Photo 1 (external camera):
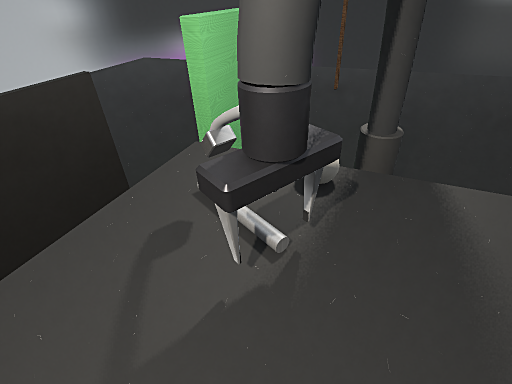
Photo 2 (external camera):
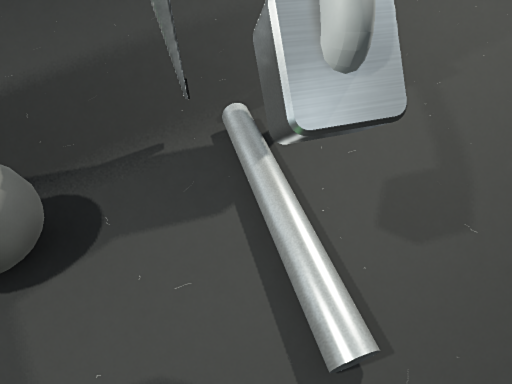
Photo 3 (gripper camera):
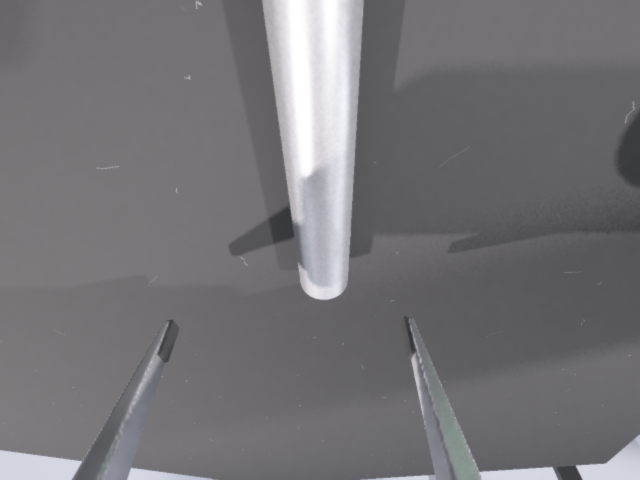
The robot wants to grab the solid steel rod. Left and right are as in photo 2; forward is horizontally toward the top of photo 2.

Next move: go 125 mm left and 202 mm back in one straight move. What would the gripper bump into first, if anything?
The ball
